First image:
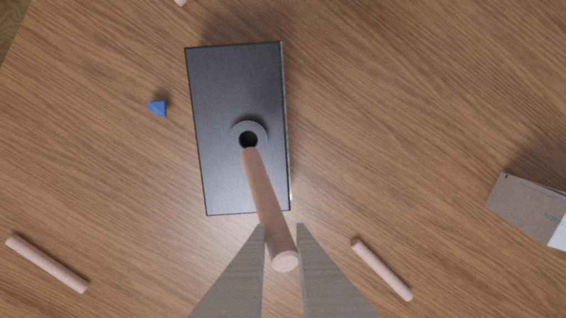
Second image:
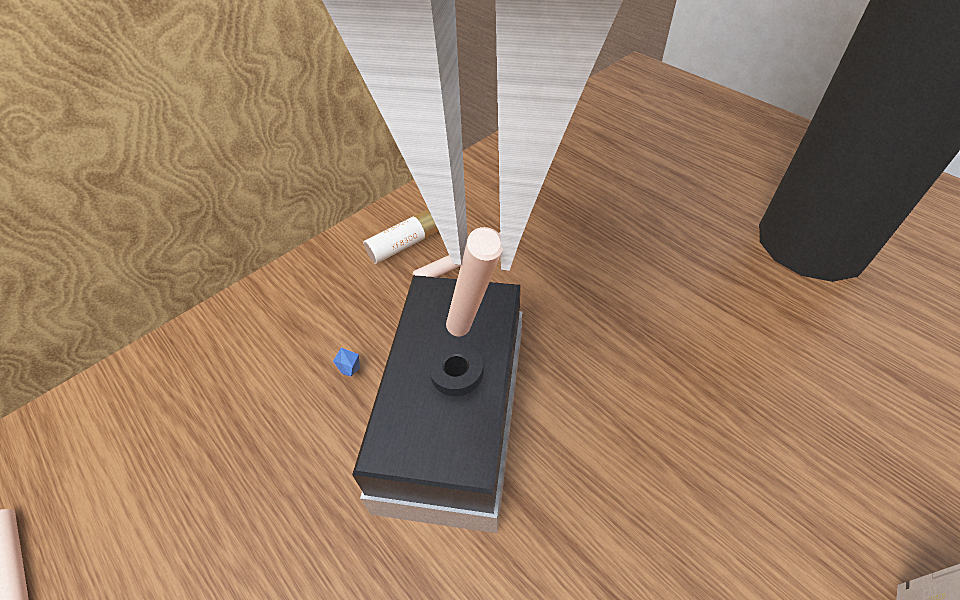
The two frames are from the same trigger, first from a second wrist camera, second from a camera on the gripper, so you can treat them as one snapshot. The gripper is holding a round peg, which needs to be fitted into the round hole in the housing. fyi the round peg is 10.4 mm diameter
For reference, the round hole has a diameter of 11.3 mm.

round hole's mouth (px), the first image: [248, 140]
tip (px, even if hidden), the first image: [249, 154]
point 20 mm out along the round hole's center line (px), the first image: [245, 146]
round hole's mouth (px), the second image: [455, 365]
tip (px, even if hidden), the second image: [458, 325]
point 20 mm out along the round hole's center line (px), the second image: [452, 341]
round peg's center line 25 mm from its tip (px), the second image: [464, 305]
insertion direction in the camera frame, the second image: [0.03, 0.63, 0.78]
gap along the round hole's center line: 34.8 mm
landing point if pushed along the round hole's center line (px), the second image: [463, 368]
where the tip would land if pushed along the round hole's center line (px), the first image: [254, 141]
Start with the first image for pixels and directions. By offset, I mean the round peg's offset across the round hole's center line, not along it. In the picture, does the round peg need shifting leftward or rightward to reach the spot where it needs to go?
It needs shifting leftward.
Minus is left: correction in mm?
-3.8 mm
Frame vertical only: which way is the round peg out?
Toward the bottom
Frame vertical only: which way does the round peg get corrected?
Toward the top
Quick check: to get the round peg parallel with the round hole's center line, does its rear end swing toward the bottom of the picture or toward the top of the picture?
up
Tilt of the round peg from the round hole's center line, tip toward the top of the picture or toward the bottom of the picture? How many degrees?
up, 16°
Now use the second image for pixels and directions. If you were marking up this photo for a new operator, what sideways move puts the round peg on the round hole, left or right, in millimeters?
Left, 3.2 mm
